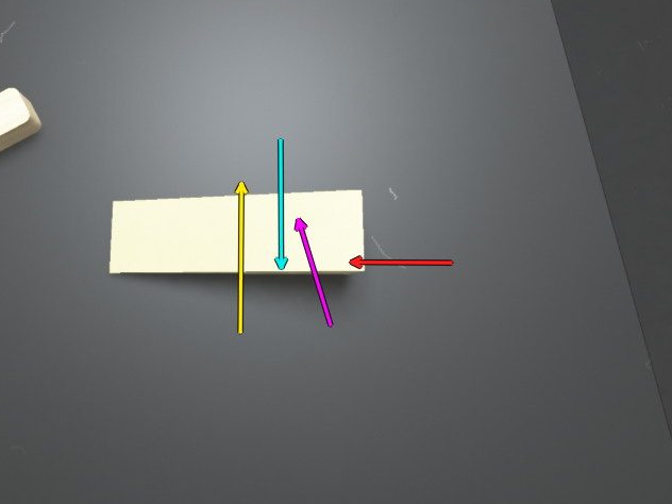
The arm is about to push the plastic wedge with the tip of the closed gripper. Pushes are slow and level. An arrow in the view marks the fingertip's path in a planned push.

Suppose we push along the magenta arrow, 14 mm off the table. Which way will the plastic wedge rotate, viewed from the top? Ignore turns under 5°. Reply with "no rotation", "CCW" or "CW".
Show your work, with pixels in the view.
The push goes from (330, 324) to (298, 220).
In the view, it goes mostly up.
The center of mass is at (264, 235).
The push's line passes right of the center of mass.
Pushing up, right of the center of mass, turns it counterclockwise.
Answer: CCW
